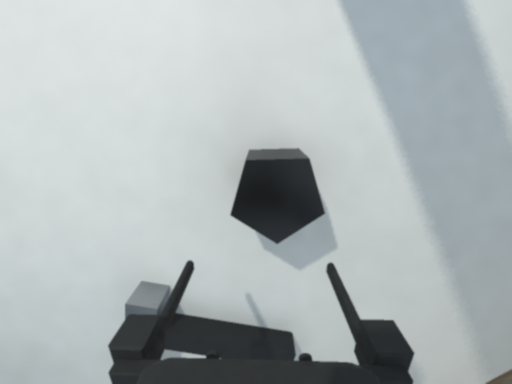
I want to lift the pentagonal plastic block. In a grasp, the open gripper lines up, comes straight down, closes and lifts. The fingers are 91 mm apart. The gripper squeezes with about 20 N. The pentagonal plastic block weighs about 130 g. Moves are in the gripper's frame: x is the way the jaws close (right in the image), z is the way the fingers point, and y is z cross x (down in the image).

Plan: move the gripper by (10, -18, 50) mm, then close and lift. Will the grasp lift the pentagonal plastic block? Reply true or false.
false

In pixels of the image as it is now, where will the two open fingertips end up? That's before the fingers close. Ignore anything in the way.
(220, 211) and (324, 212)

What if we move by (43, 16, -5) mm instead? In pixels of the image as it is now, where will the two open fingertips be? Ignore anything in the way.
(255, 289) and (388, 292)

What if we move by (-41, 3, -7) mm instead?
(132, 273) and (267, 276)

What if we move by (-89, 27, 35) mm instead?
(110, 263) and (211, 265)

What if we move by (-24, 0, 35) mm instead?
(178, 237) and (285, 239)
